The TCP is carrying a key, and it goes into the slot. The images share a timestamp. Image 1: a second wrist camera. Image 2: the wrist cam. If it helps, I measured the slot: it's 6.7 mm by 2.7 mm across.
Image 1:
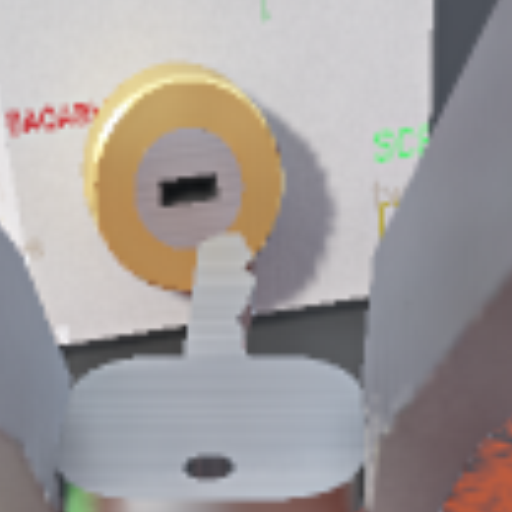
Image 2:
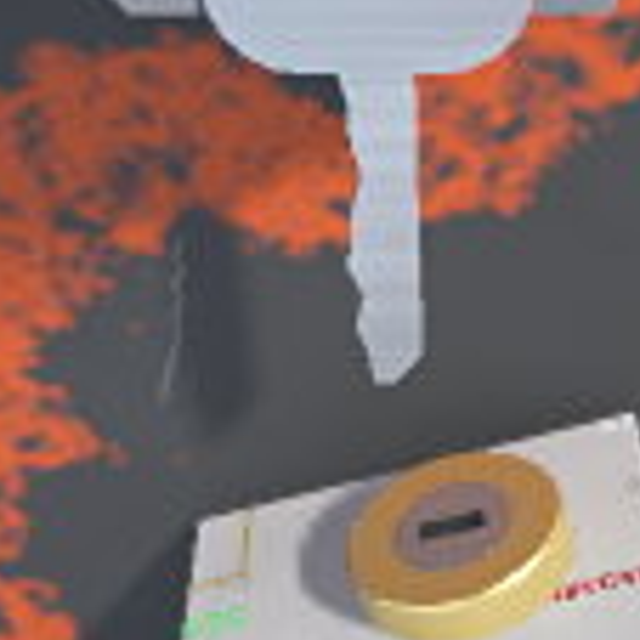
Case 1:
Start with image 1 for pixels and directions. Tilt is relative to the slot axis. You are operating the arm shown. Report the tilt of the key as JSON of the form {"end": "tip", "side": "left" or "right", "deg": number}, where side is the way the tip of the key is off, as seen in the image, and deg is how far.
{"end": "tip", "side": "right", "deg": 16}
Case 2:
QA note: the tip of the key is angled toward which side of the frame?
Right
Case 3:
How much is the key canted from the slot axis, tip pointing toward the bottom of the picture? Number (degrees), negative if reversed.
-1
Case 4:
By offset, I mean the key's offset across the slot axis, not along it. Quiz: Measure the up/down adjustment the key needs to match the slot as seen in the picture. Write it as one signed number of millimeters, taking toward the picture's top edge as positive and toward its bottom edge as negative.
-1.0 mm
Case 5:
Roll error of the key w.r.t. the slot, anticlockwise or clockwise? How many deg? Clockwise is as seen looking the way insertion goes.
clockwise, 2°
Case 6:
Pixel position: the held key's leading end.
[232, 245]
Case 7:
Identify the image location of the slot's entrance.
[188, 190]
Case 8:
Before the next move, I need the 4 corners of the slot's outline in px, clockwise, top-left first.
[158, 181], [216, 172], [218, 199], [161, 207]
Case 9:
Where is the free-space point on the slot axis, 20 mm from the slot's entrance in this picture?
[232, 255]
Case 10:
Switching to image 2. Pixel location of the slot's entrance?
[452, 525]
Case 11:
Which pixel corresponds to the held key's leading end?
[386, 373]
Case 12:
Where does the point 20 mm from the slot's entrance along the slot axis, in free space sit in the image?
[387, 367]
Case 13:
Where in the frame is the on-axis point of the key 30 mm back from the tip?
[372, 55]
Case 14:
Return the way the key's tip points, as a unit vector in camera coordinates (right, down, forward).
[0.00, 0.74, 0.67]
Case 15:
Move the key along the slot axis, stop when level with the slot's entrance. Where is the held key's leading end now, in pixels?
[452, 532]
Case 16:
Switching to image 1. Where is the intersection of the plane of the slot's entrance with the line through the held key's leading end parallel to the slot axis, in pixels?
[188, 180]
